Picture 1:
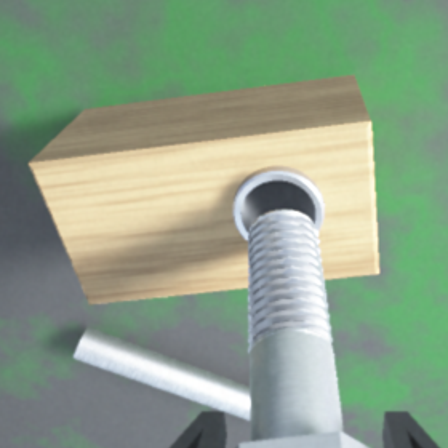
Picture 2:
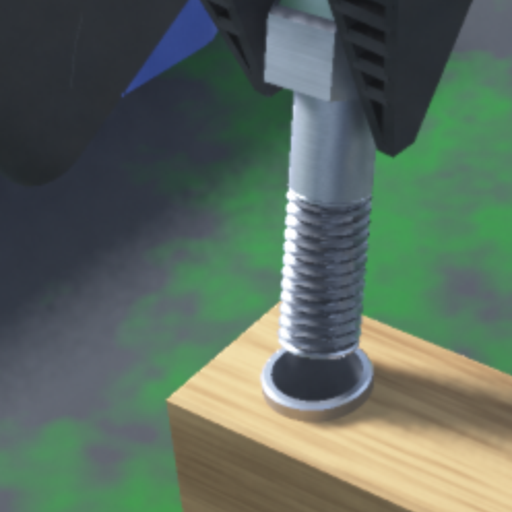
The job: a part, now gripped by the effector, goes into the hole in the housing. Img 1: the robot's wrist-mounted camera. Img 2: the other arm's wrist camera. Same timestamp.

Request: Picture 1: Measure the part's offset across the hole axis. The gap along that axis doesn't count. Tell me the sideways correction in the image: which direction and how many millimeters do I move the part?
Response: Left, 0.9 mm
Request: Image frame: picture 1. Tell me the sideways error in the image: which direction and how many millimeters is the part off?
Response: Right, 0.9 mm
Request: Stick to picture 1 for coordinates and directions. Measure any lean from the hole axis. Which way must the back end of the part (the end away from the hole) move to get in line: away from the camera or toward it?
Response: Toward it
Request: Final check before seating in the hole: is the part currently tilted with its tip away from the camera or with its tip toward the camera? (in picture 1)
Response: It is tilted with its tip 15° toward the camera.
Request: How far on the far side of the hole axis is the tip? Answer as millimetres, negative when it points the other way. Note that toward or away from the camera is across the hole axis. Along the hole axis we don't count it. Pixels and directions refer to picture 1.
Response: 1.5
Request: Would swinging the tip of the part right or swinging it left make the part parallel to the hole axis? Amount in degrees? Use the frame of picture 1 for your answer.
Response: 5° right
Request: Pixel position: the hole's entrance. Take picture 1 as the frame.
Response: (278, 215)
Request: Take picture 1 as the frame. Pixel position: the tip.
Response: (282, 234)
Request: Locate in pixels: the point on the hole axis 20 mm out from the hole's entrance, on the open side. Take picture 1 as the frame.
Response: (274, 281)
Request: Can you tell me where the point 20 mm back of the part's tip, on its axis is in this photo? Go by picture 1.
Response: (289, 331)
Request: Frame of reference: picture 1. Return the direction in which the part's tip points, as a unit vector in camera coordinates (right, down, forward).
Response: [-0.08, -0.75, 0.66]
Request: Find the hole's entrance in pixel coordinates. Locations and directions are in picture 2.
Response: (317, 370)
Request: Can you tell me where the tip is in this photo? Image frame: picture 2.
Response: (319, 342)
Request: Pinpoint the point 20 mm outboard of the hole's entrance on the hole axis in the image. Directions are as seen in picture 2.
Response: (307, 259)
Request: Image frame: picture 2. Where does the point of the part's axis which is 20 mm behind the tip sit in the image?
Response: (328, 213)
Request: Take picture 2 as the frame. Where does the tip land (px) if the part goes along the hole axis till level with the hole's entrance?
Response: (320, 363)
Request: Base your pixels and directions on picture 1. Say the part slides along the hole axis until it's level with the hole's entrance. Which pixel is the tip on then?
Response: (282, 223)
